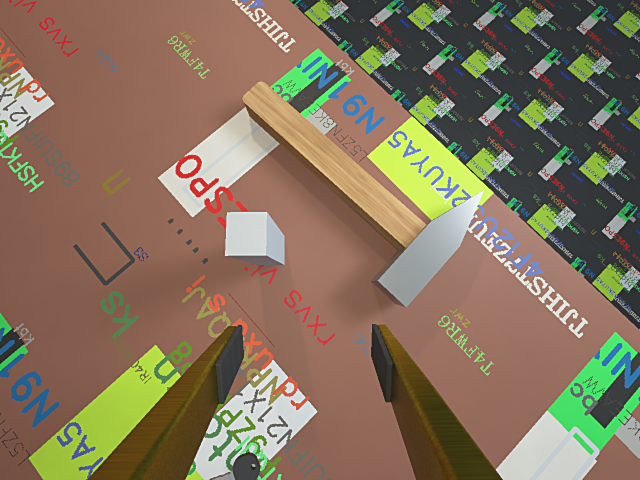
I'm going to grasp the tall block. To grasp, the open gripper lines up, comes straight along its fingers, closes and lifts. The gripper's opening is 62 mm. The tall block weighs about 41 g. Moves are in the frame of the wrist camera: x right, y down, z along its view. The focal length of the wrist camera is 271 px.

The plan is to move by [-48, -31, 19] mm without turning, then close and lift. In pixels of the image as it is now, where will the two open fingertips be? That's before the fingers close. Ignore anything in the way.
[167, 272] and [279, 272]

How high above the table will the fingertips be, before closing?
79 mm

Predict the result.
The fingers miss it, and close on air.
